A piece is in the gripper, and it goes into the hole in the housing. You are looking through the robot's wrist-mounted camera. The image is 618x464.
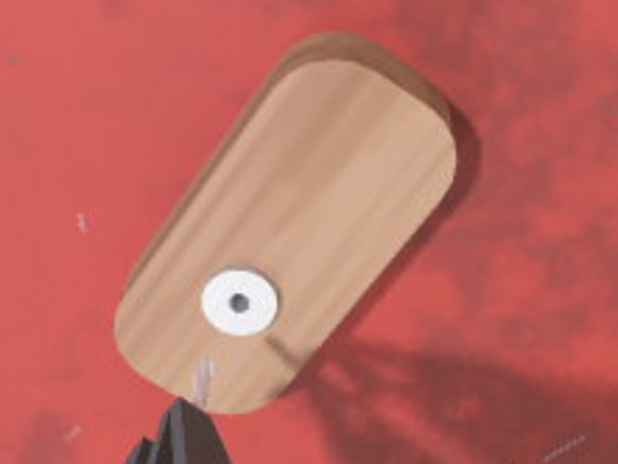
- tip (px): (207, 354)
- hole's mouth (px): (239, 303)
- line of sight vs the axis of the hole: 31°
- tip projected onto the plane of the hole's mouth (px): (218, 298)
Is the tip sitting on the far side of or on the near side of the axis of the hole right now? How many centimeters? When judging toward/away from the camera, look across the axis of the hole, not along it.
near side, 0.01 cm
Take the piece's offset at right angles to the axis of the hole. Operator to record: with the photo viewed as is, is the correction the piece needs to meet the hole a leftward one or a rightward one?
Rightward
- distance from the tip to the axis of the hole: 0.30 cm
